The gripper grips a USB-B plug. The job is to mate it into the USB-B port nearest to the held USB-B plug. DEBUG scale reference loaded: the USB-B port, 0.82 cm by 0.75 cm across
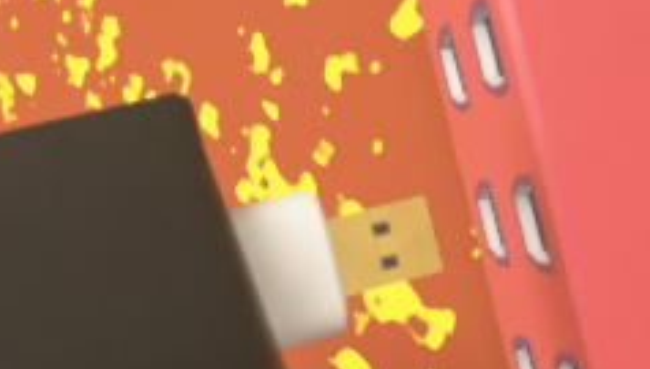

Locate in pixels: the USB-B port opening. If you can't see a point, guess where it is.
(530, 224)
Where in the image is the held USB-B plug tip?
(421, 234)
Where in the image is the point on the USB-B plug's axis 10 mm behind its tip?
(333, 257)
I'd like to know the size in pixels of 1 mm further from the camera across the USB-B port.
2.4
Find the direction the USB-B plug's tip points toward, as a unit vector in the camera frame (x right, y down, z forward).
[0.96, -0.24, 0.15]
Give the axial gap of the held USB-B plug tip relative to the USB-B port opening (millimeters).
11.1
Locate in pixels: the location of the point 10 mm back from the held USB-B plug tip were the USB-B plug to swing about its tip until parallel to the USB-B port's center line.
(328, 257)
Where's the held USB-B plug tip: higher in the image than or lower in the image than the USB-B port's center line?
Higher
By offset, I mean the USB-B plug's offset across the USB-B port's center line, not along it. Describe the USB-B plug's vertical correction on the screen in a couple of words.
Move it down
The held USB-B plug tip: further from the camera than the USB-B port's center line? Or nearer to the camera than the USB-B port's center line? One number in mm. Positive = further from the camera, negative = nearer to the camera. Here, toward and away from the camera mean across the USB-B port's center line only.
-0.7
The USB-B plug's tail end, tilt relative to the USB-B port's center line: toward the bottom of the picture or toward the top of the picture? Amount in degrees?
1° down
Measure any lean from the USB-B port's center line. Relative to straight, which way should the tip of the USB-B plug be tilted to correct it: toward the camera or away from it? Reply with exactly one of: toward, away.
toward
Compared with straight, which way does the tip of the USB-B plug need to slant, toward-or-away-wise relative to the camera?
Toward the camera
